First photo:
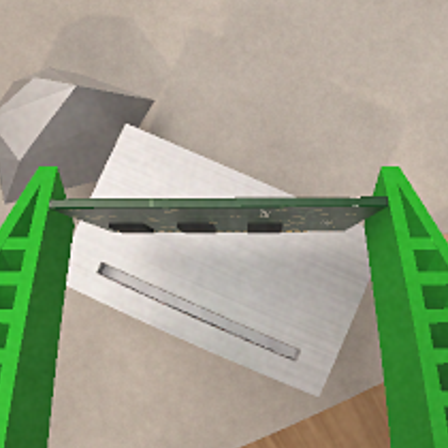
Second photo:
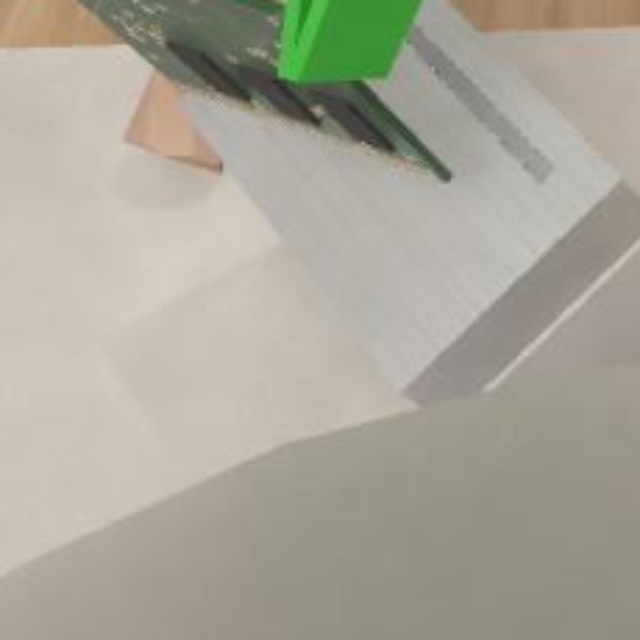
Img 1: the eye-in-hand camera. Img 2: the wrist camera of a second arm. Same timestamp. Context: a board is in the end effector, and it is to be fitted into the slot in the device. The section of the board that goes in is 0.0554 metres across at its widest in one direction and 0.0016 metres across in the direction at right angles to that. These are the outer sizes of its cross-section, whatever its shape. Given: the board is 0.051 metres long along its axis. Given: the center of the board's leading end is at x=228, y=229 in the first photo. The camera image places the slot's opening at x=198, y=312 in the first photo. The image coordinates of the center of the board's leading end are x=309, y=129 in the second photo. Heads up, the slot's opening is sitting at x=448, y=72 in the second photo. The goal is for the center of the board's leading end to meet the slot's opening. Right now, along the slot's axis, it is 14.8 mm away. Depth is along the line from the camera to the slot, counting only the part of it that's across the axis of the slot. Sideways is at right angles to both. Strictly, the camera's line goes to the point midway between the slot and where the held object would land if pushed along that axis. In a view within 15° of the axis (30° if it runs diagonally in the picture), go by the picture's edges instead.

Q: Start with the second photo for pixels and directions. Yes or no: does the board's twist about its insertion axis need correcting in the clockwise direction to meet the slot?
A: Yes

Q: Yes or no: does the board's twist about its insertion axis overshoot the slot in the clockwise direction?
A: No

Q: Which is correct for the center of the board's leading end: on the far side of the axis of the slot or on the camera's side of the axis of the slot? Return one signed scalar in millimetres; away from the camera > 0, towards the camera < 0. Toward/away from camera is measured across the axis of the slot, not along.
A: 0.3

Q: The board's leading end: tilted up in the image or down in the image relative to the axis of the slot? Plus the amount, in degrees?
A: 2° down

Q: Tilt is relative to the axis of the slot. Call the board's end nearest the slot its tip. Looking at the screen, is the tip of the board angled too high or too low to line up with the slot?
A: Too low

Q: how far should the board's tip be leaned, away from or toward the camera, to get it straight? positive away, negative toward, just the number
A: -3°

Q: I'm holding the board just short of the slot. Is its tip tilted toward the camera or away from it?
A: Away from the camera.
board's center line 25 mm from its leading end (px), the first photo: x=223, y=219
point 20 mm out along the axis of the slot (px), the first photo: x=195, y=315
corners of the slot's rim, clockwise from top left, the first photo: x=102, y=262, x=299, y=350, x=295, y=360, x=97, y=272
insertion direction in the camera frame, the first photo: [0.00, 0.16, 0.99]
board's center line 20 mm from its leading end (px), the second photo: x=245, y=70
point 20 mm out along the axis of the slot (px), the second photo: x=389, y=12
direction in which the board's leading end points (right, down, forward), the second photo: [0.36, 0.45, 0.82]
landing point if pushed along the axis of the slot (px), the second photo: x=356, y=169
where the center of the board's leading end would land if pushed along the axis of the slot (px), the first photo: x=227, y=234
